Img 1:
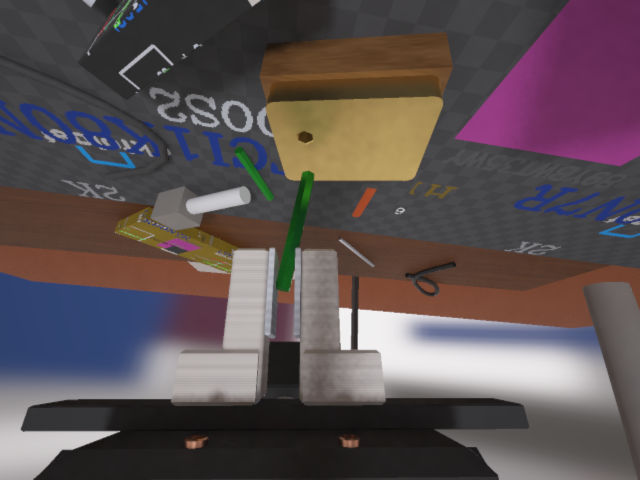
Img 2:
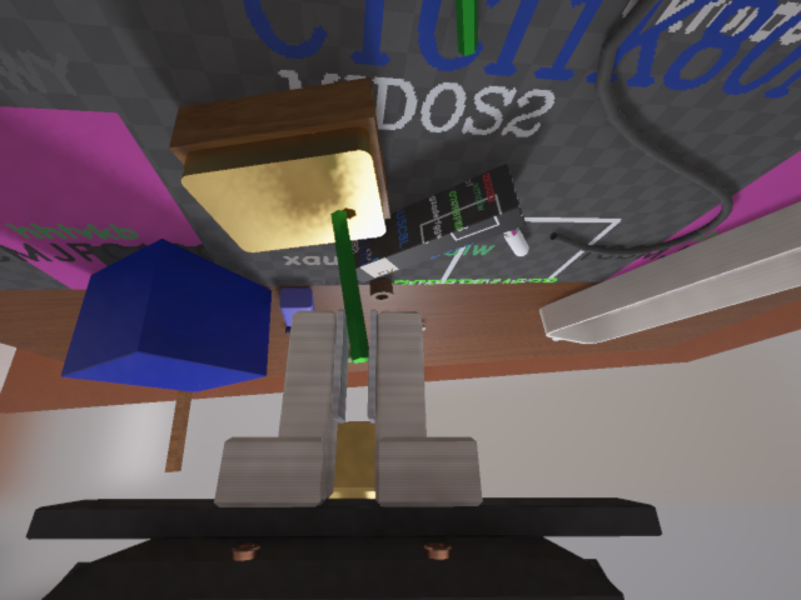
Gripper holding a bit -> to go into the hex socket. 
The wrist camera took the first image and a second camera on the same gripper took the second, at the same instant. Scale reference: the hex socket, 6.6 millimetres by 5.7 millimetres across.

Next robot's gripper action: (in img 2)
Tilt the bit's back end 6 deg left, pivoting on its tip. Twist it 7 deg counterclockwise, as seen from its back end. Shift the bit 3.2 mm right and 10.8 mm farther from the camera. Then slide it straight in.
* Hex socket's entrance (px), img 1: (304, 137)
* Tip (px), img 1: (308, 174)
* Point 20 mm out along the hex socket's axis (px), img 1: (300, 179)
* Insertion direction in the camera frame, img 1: [0.08, -0.92, 0.39]
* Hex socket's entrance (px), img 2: (348, 213)
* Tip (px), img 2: (338, 214)
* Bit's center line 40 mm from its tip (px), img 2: (356, 327)
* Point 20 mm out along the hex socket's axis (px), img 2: (349, 260)
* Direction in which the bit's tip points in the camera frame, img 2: [-0.18, -0.90, 0.39]
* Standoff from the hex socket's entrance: 8.9 mm
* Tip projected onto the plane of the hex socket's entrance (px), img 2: (338, 193)
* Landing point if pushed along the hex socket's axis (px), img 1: (310, 157)
